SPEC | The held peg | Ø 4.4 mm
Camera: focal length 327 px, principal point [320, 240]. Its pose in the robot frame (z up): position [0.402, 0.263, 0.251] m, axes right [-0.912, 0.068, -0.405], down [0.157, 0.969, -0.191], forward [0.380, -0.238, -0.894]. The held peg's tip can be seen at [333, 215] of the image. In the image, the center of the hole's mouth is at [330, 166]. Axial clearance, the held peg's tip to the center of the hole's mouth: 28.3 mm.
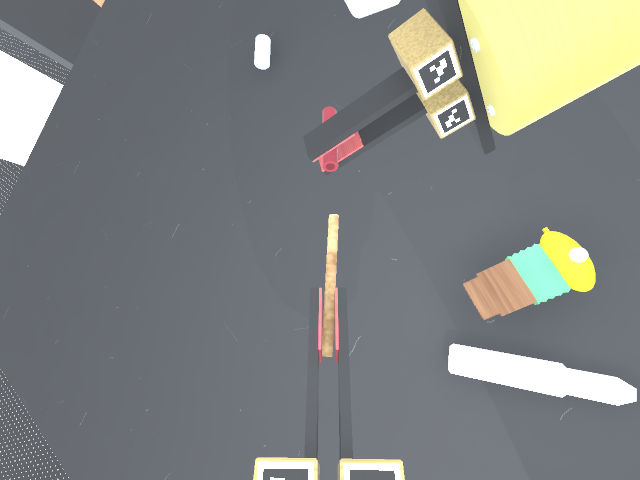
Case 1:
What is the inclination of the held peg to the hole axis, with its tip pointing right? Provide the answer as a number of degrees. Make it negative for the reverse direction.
3.8
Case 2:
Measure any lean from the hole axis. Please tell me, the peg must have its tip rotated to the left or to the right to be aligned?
To the left.
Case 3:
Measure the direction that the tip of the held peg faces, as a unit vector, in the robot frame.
[-0.08, -0.99, -0.13]
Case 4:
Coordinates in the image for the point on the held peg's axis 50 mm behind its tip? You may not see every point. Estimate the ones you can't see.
[328, 332]
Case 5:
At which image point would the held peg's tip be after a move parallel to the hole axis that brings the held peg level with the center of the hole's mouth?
[332, 166]
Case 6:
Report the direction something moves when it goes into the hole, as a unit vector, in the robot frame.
[0.04, -0.97, -0.25]
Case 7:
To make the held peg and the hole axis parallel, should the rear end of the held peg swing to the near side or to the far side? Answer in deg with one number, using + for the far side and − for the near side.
-9.5
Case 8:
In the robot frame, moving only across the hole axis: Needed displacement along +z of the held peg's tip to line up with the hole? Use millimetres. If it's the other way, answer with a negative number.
0
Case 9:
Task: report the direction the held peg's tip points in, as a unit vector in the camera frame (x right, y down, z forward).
[0.06, -0.95, 0.32]
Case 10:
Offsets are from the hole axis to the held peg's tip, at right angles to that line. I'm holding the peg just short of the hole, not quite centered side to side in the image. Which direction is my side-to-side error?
Rightward.
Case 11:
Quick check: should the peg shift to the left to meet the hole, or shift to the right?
It should shift to the left.
